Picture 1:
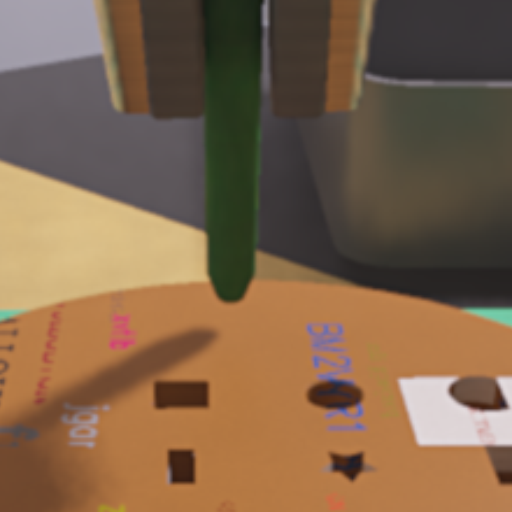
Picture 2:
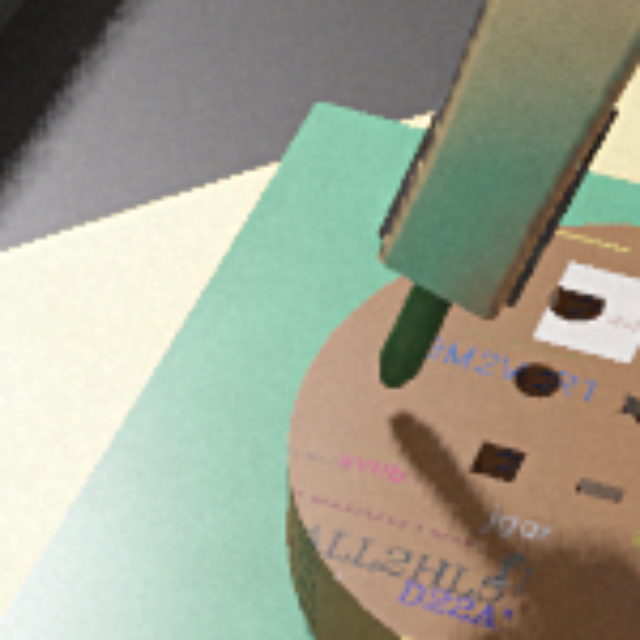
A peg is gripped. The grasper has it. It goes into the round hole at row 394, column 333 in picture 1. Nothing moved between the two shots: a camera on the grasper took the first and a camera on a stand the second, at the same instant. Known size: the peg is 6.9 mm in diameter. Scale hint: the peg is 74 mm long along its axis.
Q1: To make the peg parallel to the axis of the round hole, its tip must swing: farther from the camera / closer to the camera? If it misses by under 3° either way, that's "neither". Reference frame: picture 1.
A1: closer
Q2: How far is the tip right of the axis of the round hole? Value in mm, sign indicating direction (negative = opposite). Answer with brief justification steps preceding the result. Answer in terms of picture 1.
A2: Tip at (230, 293), round hole at (333, 394)
Gap along the axis ≈ 4.6 mm
Pushed straight in, it lands at (230, 323)
Its miss has a component of 106.3 px left
Scale that way ≈ 7.27 px/mm
Offset = 106.3 / 7.27 = 14.6 mm
=> -14.6
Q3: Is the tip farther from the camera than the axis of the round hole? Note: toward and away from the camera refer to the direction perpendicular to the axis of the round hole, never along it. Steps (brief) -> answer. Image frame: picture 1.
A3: Picture 1: tip at (230, 293), round hole at (333, 394)
Picture 2: tip at (391, 378), round hole at (538, 380)
Let g be the gap along the axis, d the offset away from picture 1's camera, and s the offset to the right in picture 1
s ≈ -14.6 mm
In picture 1 it looks 13.0 mm out along the axis: 0.87 g + 0.49 d + 0.03 s = 13.0
In picture 2 it looks -23.0 mm across the axis (right is positive): -0.94 d + 0.35 s = -23.0
Solving: g = 4.7 mm, d = 19.0 mm
=> yes
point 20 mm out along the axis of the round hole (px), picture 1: (345, 247)
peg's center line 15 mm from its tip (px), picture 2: (420, 319)
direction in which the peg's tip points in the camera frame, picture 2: [-0.27, 0.58, 0.77]
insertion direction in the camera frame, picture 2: [-0.01, 0.70, 0.72]
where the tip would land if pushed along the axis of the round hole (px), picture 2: (390, 399)
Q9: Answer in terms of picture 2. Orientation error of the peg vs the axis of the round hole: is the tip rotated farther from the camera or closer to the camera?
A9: farther
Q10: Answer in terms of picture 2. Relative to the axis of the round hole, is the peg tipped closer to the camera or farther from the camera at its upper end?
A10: closer
